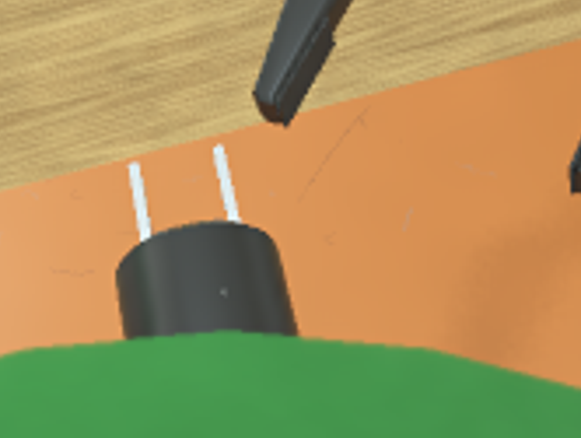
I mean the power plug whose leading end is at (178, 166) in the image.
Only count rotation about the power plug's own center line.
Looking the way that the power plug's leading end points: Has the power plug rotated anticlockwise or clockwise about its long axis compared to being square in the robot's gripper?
anticlockwise
